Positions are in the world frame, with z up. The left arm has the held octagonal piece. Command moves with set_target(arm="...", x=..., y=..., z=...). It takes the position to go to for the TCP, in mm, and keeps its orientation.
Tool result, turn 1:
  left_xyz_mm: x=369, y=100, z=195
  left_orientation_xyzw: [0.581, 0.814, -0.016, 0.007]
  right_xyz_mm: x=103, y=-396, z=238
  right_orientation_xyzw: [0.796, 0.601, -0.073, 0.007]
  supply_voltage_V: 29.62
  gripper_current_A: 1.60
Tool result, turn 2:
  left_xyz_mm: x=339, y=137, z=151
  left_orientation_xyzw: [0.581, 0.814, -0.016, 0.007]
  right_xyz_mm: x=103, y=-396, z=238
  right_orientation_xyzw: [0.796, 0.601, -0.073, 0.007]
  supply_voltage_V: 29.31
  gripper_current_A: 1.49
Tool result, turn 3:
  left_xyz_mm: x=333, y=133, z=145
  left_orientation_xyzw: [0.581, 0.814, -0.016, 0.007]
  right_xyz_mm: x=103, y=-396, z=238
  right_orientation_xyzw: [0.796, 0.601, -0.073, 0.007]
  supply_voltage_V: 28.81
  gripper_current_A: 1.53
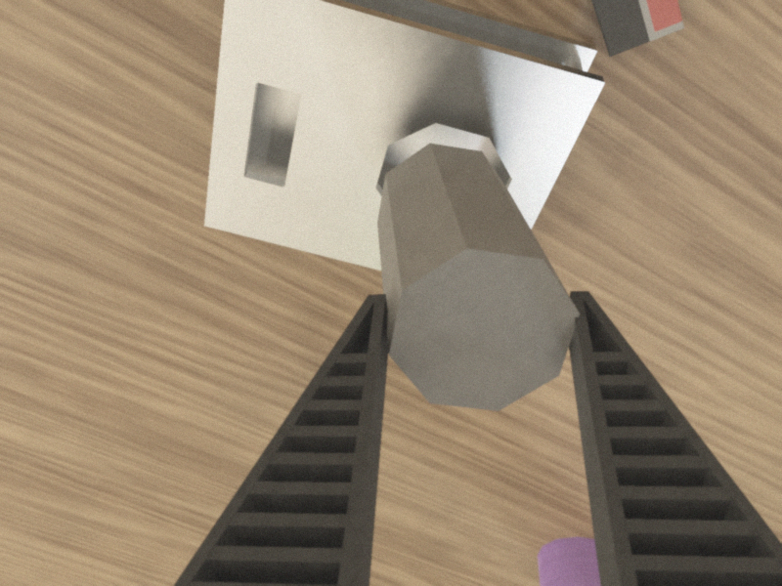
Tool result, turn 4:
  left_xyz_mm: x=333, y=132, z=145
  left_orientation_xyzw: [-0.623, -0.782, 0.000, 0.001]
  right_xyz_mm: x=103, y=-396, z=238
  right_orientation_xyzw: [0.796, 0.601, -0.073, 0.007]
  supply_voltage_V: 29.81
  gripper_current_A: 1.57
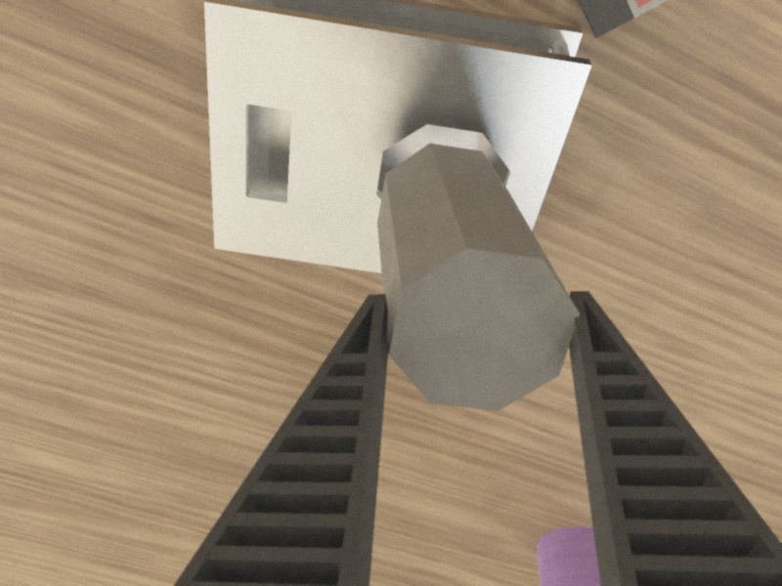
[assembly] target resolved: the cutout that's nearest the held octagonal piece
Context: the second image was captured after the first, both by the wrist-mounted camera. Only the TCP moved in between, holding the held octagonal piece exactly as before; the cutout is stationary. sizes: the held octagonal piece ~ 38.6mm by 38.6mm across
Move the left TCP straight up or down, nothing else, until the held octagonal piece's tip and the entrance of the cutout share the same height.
set_target(arm="left", x=333, y=132, z=128)

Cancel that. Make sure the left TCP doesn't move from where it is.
set_target(arm="left", x=333, y=132, z=145)
